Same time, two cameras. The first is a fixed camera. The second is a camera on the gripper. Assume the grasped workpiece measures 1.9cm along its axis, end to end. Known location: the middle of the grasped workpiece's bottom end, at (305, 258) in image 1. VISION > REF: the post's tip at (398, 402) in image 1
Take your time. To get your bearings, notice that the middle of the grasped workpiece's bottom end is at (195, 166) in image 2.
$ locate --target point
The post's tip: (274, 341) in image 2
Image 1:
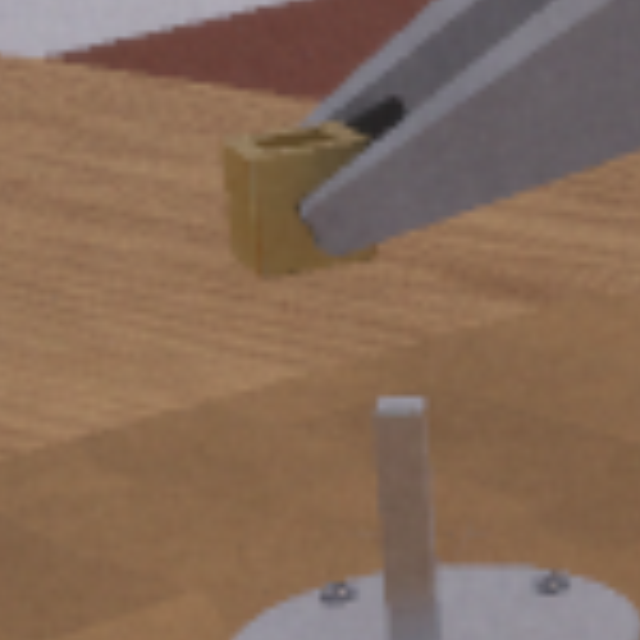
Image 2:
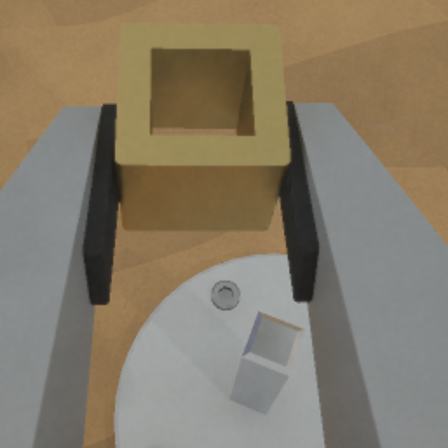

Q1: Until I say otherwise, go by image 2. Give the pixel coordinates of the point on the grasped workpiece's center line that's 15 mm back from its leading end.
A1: (200, 110)
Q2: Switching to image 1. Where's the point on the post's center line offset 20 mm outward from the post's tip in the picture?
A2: (390, 285)
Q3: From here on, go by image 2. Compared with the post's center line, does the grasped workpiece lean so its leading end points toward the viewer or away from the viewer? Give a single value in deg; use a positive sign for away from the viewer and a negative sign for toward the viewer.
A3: -1.6
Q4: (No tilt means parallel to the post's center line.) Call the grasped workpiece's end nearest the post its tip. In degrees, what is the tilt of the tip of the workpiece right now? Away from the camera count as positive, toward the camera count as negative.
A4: -1.6°
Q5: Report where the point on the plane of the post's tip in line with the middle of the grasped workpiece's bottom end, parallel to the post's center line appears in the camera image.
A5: (193, 241)
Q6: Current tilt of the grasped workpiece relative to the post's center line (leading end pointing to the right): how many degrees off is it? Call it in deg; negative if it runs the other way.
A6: -1.5
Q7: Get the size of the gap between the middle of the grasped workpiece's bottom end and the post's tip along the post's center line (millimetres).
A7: 30.1 mm
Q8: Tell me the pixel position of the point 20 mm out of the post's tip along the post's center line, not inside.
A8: (288, 308)
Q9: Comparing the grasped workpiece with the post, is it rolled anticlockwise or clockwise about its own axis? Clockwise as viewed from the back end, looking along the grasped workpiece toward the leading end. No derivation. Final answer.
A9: Anticlockwise
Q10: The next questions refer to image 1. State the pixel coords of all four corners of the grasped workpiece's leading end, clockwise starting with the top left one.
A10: (231, 257), (347, 237), (380, 259), (260, 280)
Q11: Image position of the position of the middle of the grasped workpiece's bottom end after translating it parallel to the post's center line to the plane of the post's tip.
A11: (318, 439)
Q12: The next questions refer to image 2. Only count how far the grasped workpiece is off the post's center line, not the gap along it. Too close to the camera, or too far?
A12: Too far.
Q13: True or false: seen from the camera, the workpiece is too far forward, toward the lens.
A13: False
